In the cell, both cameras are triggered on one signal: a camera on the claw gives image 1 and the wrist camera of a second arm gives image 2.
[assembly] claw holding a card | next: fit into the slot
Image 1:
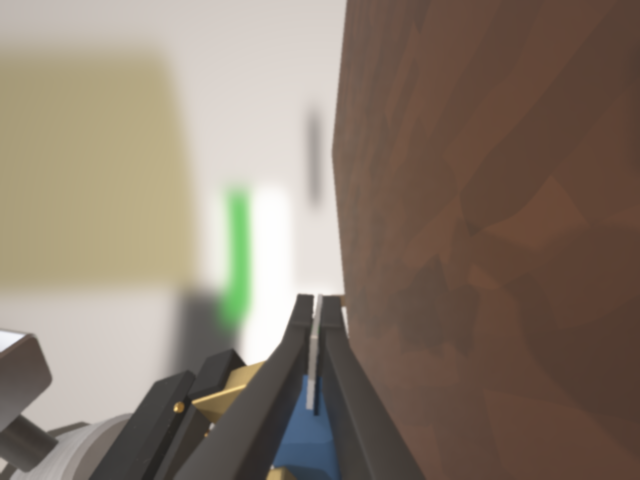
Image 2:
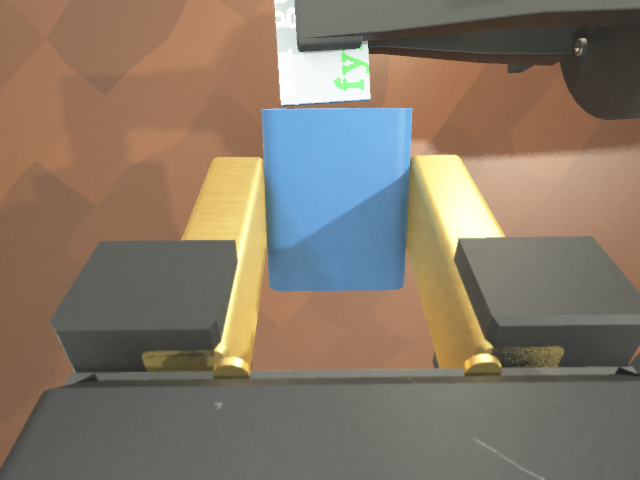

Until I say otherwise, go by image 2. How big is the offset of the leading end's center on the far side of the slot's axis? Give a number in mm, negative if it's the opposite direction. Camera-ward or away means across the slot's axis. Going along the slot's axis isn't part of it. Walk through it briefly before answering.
Image 2: leading end at (325, 103), slot at (328, 108)
Image 1: leading end at (312, 379), slot at (318, 383)
Let g be the gap along the axis, d the offset away from image 2's camera, and s the offset to the right in image 2
s ≈ -0.7 mm
In image 2 it looks 1.4 mm out along the axis: 1.0 g + 0.01 d = 1.4
In image 1 it looks -1.8 mm across the axis (right is positive): 0.98 d - 0.21 s = -1.8
Solving: g = 1.4 mm, d = -2.0 mm
Answer: -2.0
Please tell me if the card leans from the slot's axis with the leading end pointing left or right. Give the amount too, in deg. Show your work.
Leading end at (325, 103)
10 mm back along its center line: (323, 64)
If it were straight, that would be at (325, 63)
The difference has a component of 2.0 px left
At about 3.76 px/mm, that's 2.0 / 3.76 = 0.5 mm
Its back end leans asin(0.5 / 10) = 3° that way, so its leading end points right
Answer: Right, 3 degrees
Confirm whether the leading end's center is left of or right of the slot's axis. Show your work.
Leading end at (325, 103), slot at (328, 108)
Gap along the axis ≈ 1.4 mm
Pushed straight in, it lands at (325, 108)
Its miss has a component of 2.4 px left
Scale that way ≈ 3.66 px/mm
Offset = 2.4 / 3.66 = 0.7 mm
Answer: Left
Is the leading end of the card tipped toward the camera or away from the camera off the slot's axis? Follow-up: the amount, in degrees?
Toward, 10 degrees
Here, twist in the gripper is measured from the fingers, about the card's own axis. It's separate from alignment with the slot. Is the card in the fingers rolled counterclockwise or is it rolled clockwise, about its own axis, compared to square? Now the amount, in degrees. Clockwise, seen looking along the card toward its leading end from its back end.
Clockwise, 2 degrees
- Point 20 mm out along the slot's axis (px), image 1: (312, 345)
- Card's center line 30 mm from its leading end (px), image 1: (317, 317)
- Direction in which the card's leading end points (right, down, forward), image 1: [-0.06, 0.93, 0.37]
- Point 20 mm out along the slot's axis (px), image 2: (327, 29)
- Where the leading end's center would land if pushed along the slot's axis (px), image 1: (313, 382)
